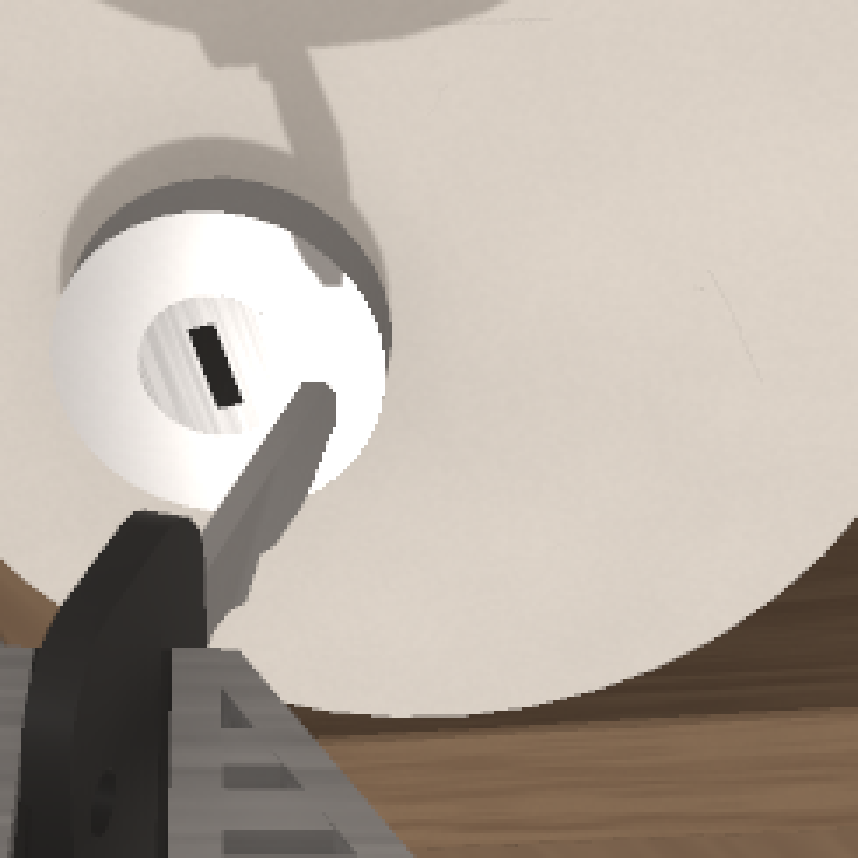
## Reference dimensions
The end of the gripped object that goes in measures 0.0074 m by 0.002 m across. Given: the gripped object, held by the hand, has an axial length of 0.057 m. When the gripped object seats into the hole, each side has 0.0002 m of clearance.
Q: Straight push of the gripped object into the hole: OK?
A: Not yet. Swing the gripped object's rear end 10° right, pivoting on its tip. Roll it 18° counterclockwise, as seen from its rear end. Move the gripped object 9.6 mm left and 5.5 mm farther from the camera. Then push it straight in.
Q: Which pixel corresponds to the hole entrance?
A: (215, 366)
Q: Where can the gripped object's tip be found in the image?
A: (325, 406)
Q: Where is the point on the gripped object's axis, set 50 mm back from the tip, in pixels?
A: (94, 775)
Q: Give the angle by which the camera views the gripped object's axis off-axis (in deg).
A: 31°
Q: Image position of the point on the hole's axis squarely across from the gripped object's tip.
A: (194, 432)
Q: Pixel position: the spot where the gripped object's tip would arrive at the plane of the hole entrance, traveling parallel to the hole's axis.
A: (340, 341)
